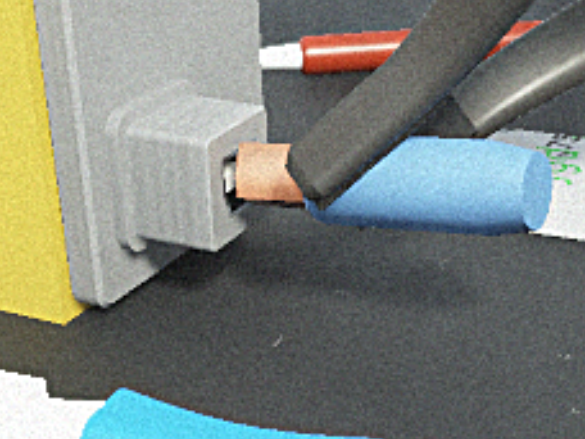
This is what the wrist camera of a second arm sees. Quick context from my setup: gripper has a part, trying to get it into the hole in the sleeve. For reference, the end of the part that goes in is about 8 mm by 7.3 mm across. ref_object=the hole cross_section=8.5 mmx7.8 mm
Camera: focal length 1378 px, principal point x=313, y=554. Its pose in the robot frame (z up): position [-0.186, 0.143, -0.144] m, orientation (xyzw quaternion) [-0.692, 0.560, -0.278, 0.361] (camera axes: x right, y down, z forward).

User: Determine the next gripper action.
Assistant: Swing the part's tail end 5 degrees toward the bottom of the picture and 3 degrees further from the camera, pivoting on its tip. Turn it 30 degrees anticlockwise, as seen from its tail end. Shift the part 0.7 mm toward the bottom of the picture and 1.4 mm further from the camera. Then slide it straight in.
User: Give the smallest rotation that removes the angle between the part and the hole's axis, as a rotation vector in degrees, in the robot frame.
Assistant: [6, -2, 1]
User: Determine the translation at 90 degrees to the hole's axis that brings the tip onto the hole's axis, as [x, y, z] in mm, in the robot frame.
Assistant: [1.0, -0.3, -1.2]
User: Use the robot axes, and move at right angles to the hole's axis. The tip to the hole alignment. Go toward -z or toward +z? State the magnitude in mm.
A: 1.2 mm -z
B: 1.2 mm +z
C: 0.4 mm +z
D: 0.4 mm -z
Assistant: A
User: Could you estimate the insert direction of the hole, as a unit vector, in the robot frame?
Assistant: [0.25, 0.97, 0.00]
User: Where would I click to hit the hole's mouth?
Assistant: x=240, y=179
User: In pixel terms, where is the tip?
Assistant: x=249, y=175
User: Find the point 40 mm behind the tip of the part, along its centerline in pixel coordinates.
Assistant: x=518, y=190
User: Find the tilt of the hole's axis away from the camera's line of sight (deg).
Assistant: 61 degrees
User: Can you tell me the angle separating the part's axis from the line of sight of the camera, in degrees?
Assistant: 59 degrees
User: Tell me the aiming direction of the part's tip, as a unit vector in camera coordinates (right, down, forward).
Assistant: [-0.88, -0.17, 0.45]
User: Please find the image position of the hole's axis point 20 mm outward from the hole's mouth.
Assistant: x=367, y=201
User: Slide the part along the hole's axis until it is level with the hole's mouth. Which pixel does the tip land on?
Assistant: x=236, y=173
